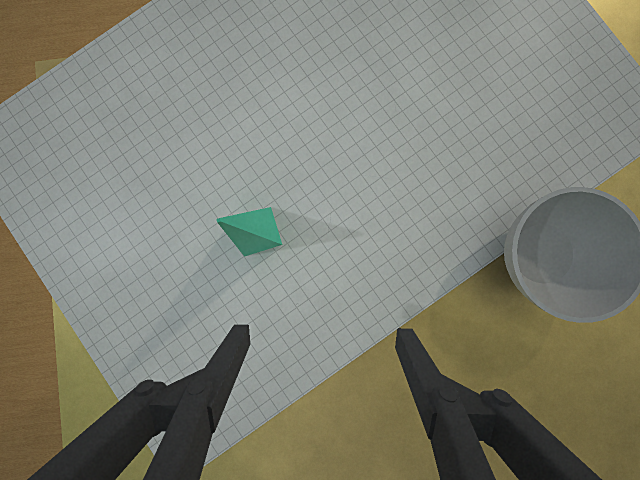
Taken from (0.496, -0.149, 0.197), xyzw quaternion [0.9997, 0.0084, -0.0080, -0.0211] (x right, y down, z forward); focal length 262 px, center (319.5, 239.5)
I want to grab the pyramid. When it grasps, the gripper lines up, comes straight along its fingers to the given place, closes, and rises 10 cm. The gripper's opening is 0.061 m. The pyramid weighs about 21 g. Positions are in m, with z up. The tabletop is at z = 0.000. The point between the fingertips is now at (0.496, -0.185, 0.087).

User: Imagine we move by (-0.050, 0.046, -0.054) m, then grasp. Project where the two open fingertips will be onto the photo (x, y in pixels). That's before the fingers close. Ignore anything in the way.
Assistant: (197, 232) and (293, 234)

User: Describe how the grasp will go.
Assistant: It's held firmly, and lifts cleanly.
